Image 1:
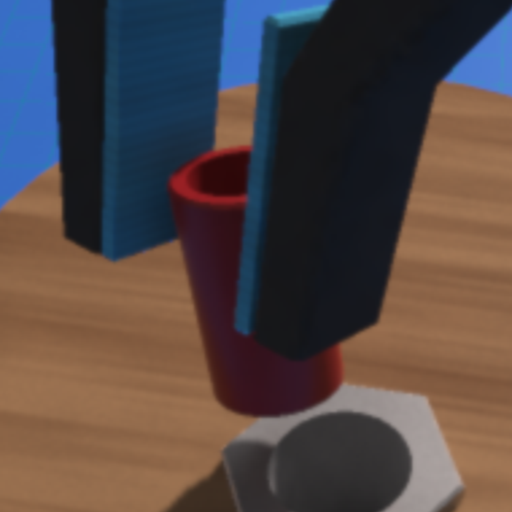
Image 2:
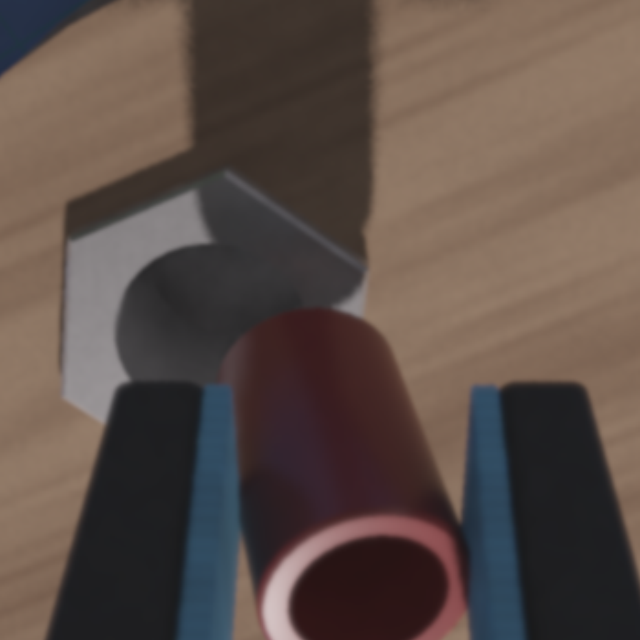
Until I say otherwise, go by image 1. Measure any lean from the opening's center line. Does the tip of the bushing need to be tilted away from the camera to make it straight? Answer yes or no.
yes
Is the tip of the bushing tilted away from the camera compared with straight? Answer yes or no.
no
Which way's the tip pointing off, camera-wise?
Toward the camera.
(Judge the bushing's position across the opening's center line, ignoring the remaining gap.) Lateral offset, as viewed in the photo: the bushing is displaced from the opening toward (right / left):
Left
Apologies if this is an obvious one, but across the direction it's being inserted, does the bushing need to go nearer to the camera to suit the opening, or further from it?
nearer
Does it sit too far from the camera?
Yes.
